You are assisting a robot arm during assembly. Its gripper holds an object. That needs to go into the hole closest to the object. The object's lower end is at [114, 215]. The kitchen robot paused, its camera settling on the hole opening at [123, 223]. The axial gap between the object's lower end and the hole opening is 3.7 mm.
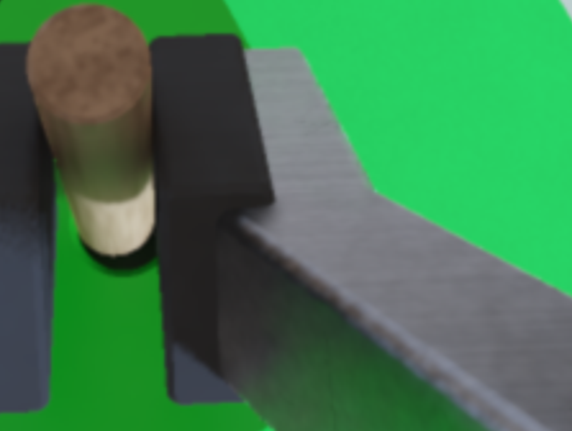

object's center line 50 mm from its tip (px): [94, 100]
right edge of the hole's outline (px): [170, 223]
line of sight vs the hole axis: 8 deg
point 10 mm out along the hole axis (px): [120, 206]
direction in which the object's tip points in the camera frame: [0.00, 0.27, 0.96]
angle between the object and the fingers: 35 deg
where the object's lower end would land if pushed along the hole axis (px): [115, 221]
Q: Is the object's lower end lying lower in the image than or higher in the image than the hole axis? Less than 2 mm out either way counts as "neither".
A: neither
